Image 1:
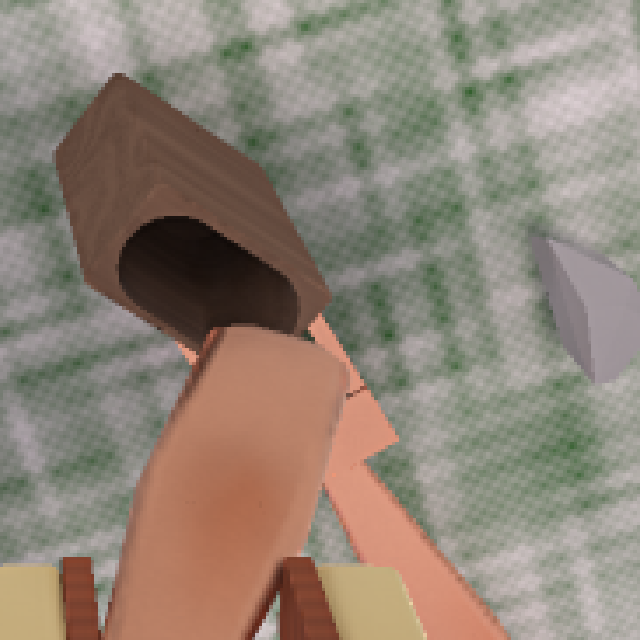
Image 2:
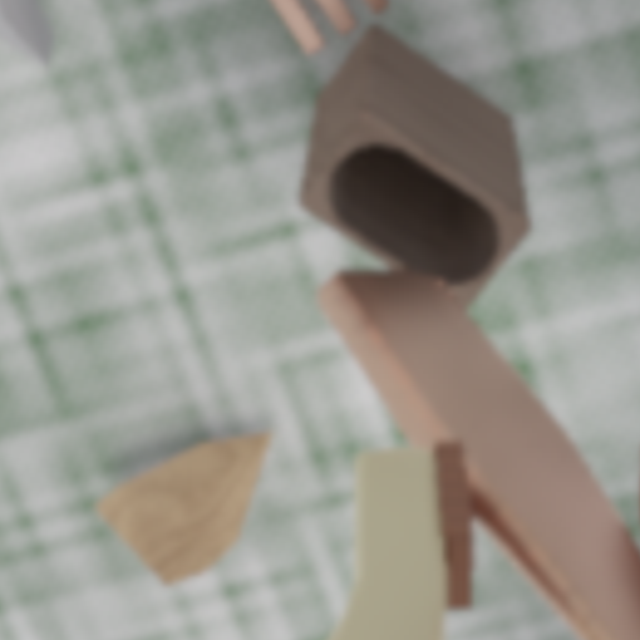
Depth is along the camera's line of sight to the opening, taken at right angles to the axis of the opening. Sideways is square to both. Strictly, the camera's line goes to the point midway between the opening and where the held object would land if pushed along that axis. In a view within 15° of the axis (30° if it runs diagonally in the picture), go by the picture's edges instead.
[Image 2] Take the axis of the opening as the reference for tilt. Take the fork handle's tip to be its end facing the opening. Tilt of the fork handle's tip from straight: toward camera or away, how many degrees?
Toward, 1.9°
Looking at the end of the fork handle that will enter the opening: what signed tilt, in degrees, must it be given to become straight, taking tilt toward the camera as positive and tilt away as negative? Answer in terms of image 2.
-1.9°
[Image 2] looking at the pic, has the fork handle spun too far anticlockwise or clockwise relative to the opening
anticlockwise
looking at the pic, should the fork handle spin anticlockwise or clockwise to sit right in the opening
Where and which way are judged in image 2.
clockwise
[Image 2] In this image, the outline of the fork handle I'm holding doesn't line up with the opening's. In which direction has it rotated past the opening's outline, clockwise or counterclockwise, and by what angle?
Counterclockwise, 25.5°.
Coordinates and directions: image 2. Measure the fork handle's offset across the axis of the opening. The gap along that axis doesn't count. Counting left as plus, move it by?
-5 mm
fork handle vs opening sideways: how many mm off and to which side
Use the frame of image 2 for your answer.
5 mm, left
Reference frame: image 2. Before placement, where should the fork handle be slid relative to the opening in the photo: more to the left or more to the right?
It should be slid more to the right.
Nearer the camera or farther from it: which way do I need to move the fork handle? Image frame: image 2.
Nearer the camera.
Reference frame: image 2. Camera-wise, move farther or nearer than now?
Nearer
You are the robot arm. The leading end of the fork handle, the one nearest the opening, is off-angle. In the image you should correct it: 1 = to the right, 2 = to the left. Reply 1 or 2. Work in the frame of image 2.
1
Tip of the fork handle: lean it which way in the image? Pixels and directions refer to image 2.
Right
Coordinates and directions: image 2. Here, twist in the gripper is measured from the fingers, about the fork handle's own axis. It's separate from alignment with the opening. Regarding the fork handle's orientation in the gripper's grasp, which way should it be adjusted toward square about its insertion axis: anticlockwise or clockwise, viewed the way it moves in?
Anticlockwise
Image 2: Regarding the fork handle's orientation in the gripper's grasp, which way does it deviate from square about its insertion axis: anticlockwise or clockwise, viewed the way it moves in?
Clockwise
